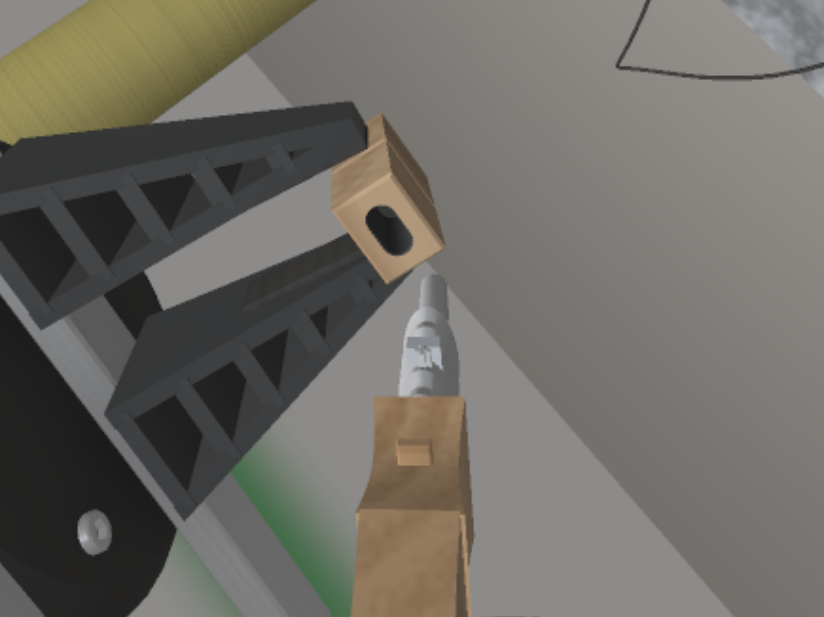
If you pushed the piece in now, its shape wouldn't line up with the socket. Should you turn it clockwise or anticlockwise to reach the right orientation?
Turn it anticlockwise.
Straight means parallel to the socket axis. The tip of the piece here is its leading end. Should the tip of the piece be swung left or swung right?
It should be swung left.
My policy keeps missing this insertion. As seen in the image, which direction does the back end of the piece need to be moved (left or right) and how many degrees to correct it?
Right, 9 degrees
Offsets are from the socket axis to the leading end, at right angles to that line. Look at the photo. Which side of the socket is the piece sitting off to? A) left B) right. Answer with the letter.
B
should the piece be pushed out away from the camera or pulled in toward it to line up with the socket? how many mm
pulled in toward the camera, 2.5 mm
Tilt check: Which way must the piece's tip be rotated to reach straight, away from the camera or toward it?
The tip must be rotated 4° away from the camera.
